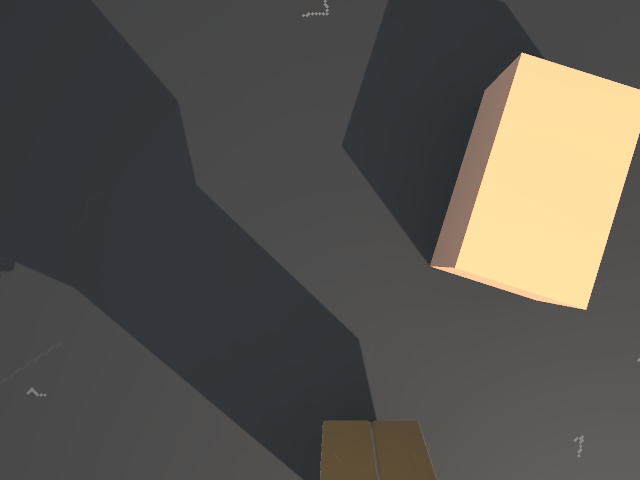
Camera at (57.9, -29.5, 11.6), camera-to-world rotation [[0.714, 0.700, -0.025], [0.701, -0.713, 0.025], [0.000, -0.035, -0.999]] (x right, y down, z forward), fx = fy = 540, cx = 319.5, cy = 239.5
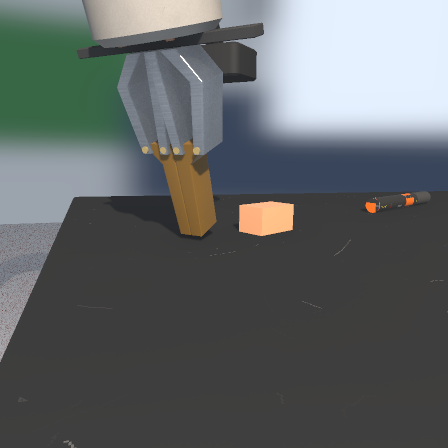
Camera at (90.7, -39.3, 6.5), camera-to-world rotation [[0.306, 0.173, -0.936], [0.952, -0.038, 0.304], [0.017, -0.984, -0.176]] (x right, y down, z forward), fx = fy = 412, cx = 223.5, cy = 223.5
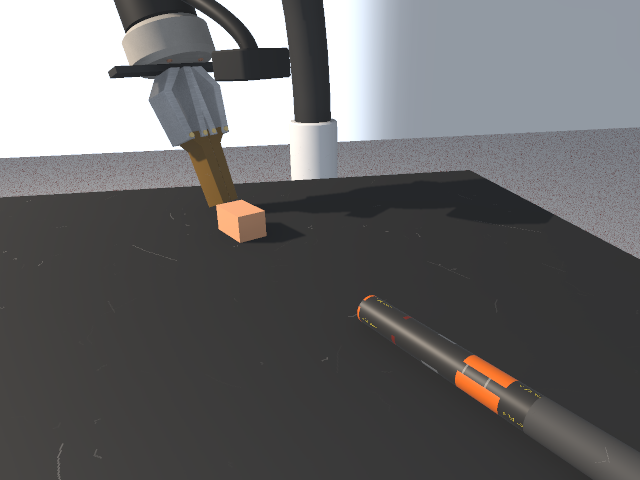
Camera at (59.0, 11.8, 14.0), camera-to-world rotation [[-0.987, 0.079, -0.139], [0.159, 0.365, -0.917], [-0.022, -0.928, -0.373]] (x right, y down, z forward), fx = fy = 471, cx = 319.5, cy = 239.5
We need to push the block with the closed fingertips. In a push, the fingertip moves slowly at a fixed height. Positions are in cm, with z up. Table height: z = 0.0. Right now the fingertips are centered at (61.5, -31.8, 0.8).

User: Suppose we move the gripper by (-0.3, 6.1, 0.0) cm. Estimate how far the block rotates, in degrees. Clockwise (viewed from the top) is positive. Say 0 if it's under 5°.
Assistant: -22
